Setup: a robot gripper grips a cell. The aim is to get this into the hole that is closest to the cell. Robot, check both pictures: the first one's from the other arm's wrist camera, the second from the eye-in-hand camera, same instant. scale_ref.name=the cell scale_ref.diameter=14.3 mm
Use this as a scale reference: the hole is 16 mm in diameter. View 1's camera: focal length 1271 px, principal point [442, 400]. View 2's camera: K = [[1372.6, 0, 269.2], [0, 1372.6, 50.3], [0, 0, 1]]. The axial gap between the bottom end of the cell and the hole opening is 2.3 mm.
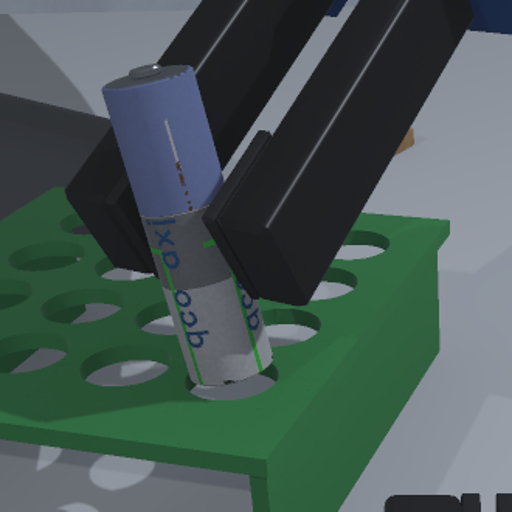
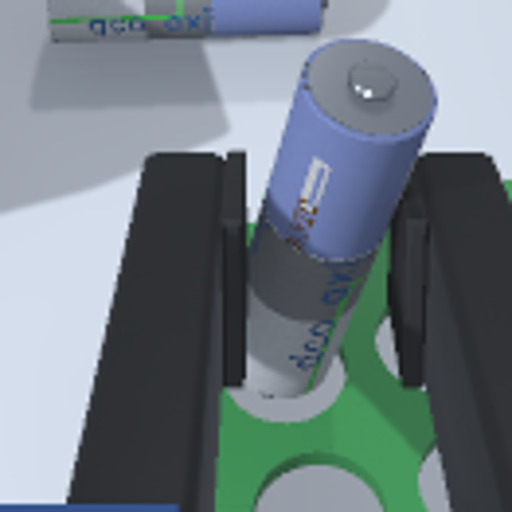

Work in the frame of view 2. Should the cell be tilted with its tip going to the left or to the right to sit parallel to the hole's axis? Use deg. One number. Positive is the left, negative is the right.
-11

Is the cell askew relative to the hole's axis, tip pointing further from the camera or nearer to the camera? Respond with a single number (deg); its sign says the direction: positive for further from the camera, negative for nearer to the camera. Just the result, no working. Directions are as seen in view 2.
-1

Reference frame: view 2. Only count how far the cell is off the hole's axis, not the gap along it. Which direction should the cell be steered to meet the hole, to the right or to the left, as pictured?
It should be steered to the right.

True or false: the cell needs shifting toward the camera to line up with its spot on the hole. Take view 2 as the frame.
True
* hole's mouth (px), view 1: [231, 377]
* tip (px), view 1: [232, 369]
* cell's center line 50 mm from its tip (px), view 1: [146, 76]
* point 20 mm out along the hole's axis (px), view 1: [219, 270]
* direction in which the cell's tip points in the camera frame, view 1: [0.20, 0.89, 0.41]
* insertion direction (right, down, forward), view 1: [0.02, 0.87, 0.49]
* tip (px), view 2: [275, 350]
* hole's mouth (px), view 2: [284, 366]
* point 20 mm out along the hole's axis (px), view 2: [285, 276]
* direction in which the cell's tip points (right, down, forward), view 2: [-0.19, 0.69, 0.70]
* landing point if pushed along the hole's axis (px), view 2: [275, 360]
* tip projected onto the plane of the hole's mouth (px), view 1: [234, 381]

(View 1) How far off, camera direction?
1 mm too close to the camera.

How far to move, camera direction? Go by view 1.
1 mm away from the camera.
